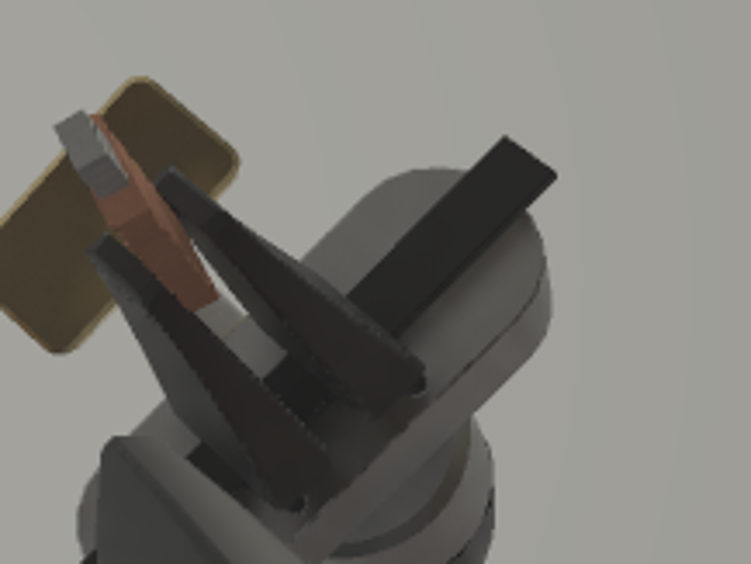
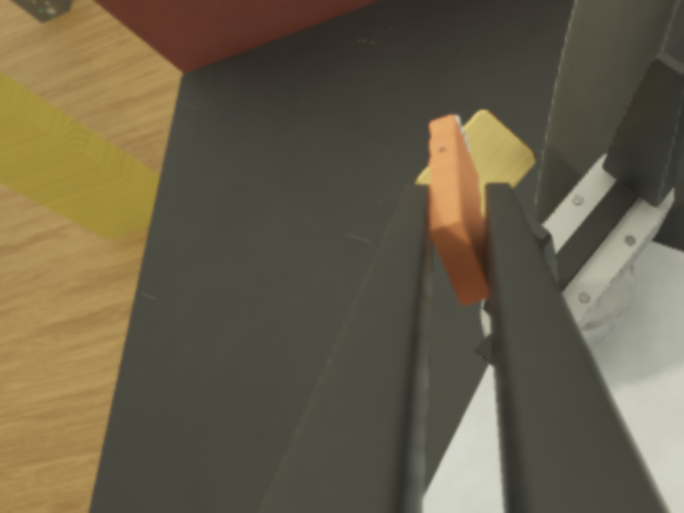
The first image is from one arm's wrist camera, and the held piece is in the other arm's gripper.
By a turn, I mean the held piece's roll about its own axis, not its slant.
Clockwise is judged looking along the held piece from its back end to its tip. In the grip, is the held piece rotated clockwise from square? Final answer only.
No

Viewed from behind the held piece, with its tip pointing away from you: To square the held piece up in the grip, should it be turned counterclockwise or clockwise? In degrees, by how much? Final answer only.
Clockwise, 19°

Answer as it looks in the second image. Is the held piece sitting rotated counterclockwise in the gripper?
Yes

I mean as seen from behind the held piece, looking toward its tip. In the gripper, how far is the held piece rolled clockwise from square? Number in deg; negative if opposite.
-19
